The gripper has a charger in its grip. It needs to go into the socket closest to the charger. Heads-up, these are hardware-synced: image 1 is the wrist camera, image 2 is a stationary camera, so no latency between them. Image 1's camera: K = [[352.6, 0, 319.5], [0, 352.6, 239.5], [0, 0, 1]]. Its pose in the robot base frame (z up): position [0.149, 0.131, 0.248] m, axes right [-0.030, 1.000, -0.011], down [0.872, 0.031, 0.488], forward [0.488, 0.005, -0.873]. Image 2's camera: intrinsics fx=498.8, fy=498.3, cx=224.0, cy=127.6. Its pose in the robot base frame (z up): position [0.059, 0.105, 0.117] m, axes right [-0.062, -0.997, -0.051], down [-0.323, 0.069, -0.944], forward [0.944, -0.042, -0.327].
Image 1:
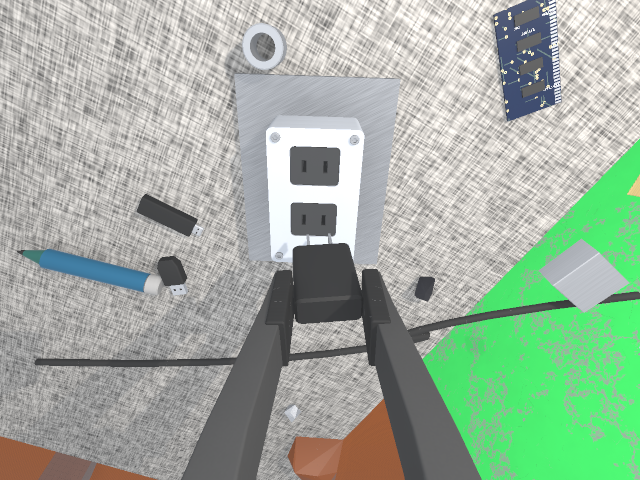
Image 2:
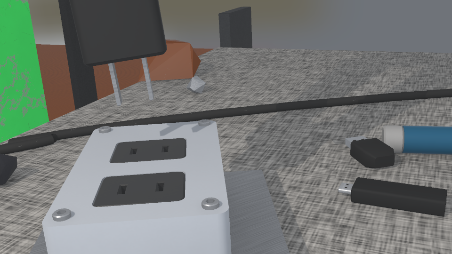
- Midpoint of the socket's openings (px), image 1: [313, 220]
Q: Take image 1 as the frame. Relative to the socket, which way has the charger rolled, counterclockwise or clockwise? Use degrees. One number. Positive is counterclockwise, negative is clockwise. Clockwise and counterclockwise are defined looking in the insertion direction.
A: 3
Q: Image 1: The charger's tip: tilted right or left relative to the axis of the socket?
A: Left
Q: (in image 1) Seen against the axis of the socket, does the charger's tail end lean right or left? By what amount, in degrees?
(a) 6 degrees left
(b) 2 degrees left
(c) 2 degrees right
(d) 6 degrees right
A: d
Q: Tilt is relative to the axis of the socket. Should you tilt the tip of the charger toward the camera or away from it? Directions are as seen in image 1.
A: away
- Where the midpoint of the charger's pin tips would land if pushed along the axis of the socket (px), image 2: [141, 148]
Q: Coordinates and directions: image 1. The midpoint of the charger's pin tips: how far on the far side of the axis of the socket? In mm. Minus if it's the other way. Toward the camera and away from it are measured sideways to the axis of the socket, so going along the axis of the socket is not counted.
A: 2.1
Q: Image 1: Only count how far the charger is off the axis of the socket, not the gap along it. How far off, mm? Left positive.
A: -3.6 mm
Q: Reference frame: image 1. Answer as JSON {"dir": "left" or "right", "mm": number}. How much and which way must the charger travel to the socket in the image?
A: {"dir": "left", "mm": 3.6}
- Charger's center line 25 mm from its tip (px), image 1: [322, 263]
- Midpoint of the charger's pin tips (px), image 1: [318, 238]
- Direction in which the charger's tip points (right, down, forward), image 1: [-0.08, -0.54, 0.84]
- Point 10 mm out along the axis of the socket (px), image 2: [147, 126]
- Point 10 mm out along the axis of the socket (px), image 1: [313, 227]
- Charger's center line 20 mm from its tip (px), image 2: [125, 51]
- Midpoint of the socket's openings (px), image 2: [149, 149]
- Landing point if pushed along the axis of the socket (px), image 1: [319, 223]
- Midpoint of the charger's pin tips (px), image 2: [136, 101]
